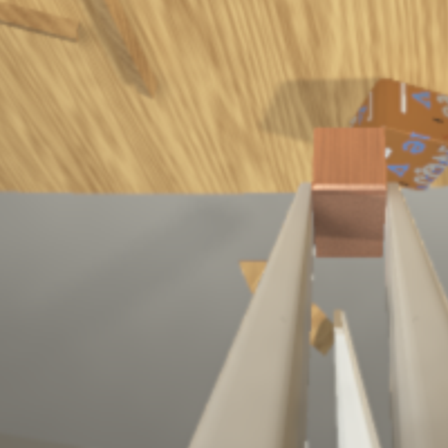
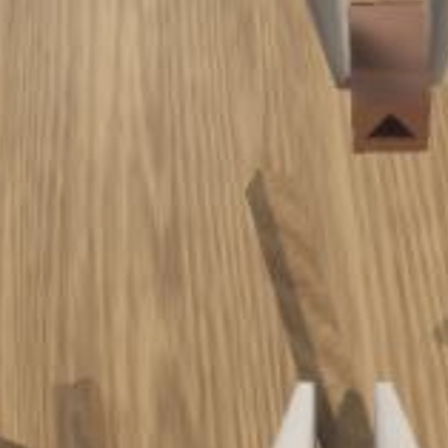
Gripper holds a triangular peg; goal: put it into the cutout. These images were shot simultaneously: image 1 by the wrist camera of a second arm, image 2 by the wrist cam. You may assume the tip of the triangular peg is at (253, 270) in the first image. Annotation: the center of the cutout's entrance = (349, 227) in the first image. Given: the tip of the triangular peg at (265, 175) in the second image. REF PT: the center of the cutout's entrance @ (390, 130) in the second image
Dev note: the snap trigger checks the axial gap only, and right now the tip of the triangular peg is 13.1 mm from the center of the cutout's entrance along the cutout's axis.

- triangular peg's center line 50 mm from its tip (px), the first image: (313, 328)
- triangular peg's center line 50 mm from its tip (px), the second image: (338, 419)
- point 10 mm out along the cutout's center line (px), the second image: (392, 171)
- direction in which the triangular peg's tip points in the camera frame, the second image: [-0.30, -0.89, 0.34]
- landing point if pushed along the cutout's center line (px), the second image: (267, 119)
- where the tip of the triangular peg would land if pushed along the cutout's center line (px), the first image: (247, 244)

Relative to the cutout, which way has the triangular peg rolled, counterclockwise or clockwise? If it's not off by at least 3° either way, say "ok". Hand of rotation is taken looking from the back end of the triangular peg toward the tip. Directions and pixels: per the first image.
counterclockwise

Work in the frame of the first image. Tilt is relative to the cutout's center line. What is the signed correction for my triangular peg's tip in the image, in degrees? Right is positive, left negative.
17°

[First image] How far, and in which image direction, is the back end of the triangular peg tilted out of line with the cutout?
17° to the right

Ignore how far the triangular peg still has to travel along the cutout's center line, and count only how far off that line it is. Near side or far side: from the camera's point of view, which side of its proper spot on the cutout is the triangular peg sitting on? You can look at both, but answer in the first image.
Near side

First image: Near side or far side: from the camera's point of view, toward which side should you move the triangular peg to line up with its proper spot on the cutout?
Far side

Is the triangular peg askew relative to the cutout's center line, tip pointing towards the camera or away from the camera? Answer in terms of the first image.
towards

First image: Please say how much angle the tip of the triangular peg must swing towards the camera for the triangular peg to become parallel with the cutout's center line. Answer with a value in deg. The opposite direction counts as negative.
-6

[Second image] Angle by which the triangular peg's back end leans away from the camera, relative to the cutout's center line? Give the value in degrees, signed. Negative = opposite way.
+7

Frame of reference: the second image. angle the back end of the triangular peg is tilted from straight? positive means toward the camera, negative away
-7°
